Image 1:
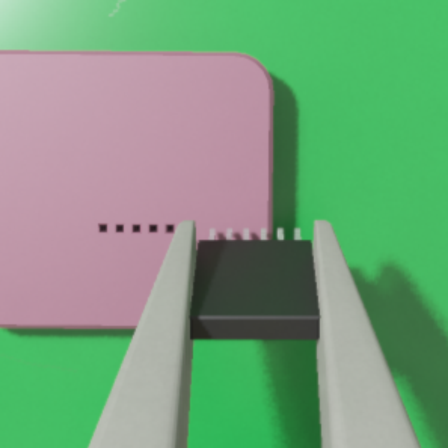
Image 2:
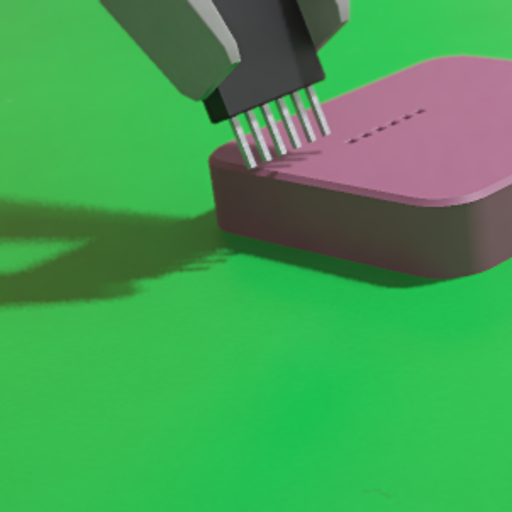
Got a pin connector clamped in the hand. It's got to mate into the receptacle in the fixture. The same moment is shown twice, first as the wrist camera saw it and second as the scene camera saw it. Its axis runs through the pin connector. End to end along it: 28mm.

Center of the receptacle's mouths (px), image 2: [386, 125]
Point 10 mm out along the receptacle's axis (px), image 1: [137, 234]
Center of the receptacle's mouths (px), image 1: [145, 228]
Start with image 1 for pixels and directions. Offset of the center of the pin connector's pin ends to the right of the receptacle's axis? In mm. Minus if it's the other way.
16.7
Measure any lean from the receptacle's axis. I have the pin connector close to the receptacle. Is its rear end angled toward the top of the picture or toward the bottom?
Bottom
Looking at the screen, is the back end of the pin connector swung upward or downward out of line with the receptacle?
downward
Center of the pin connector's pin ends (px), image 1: [254, 231]
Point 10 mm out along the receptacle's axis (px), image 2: [377, 46]
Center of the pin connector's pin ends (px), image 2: [290, 151]
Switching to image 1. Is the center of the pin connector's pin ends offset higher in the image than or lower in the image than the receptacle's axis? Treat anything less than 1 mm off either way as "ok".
ok
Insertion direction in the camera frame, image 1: [0.00, -0.13, 0.99]
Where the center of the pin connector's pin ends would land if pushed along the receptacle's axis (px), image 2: [292, 167]
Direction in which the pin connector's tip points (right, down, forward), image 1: [0.00, -0.47, 0.88]
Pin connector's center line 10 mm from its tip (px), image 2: [258, 70]
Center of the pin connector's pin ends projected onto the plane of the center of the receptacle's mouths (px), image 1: [254, 230]
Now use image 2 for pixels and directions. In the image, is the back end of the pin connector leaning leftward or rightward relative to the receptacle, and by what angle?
Leftward, 15°
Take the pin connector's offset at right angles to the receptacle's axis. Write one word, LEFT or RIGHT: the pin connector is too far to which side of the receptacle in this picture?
LEFT
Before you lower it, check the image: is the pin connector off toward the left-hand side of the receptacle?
Yes
